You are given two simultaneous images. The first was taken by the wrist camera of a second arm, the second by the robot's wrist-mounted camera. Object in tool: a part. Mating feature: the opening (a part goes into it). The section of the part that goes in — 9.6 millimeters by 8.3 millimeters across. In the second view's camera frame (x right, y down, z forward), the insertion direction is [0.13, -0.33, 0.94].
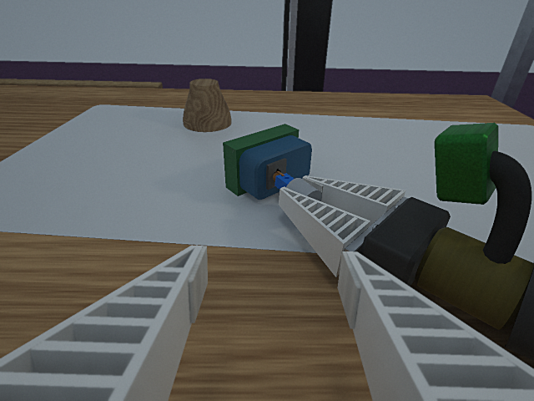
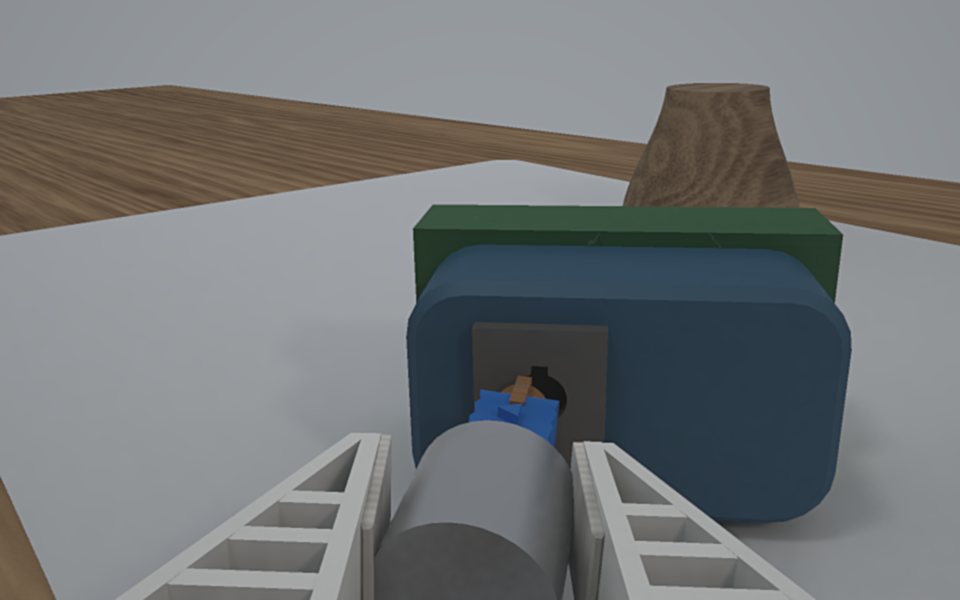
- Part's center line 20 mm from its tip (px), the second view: (502, 470)
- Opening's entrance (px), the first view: (277, 174)
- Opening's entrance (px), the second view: (539, 399)
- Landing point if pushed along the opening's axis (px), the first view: (275, 175)
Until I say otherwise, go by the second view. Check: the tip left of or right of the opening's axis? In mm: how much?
2.3 mm left
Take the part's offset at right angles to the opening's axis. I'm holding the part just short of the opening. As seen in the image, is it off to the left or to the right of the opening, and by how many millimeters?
To the left, 2.3 mm
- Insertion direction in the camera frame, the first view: [-0.66, -0.43, 0.62]
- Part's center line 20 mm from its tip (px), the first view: (290, 186)
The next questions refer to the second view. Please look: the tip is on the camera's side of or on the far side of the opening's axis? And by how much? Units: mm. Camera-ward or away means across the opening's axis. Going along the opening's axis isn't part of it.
0.7 mm to the far side
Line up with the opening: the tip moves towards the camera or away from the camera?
Towards
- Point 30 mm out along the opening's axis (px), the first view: (301, 188)
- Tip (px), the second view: (524, 401)
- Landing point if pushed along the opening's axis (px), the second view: (524, 400)
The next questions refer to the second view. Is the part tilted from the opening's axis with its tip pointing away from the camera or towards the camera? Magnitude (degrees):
3 deg towards
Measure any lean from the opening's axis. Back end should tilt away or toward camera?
toward
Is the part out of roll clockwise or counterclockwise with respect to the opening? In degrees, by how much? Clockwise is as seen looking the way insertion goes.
5 deg clockwise
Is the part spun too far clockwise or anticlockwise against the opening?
clockwise
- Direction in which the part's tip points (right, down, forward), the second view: [0.19, -0.36, 0.91]
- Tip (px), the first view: (275, 175)
